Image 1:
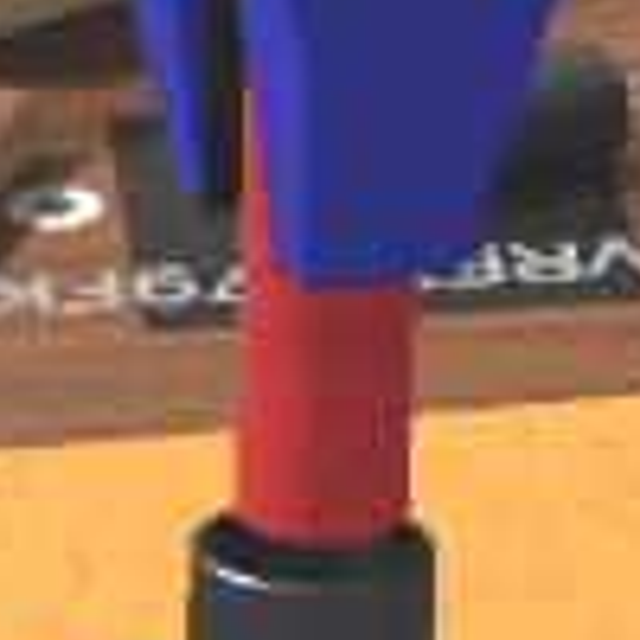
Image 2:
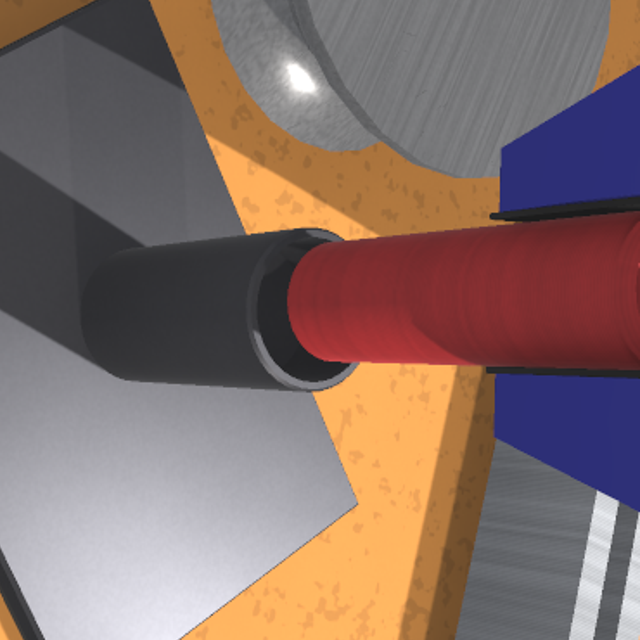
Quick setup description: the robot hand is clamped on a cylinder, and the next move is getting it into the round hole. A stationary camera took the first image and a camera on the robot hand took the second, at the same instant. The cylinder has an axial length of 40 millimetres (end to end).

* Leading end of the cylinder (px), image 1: (320,520)
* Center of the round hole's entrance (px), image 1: (313,541)
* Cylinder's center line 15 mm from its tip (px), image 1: (325,351)
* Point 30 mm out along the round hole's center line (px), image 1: (323,202)
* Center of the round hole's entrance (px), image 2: (314,309)
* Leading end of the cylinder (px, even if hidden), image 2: (327,302)
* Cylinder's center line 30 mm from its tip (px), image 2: (572,293)
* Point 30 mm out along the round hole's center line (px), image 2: (552,302)
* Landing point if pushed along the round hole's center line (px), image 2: (313,302)
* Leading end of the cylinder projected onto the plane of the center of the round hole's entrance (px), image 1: (319,544)
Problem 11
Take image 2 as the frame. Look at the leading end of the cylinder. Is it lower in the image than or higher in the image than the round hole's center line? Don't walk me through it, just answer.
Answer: Higher
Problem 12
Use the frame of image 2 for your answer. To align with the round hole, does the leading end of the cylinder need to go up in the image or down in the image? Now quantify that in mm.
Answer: Down, 0.9 mm
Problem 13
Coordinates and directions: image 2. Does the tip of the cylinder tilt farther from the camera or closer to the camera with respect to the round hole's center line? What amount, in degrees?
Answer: 0°
